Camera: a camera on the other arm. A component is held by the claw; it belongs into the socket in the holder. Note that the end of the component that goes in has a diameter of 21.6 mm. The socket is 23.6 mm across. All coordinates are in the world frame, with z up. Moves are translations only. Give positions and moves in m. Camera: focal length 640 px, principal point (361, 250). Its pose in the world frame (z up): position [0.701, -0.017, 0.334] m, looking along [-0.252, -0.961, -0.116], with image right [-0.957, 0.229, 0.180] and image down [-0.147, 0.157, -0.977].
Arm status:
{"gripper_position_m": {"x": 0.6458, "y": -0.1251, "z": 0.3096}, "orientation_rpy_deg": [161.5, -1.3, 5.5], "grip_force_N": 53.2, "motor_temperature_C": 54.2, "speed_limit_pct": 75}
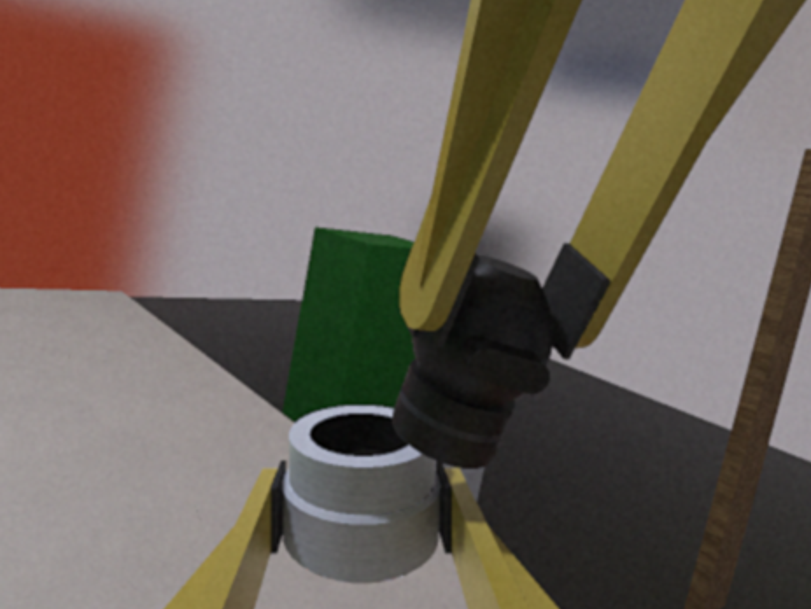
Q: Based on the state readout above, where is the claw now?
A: {"x": 0.6458, "y": -0.1251, "z": 0.3096}
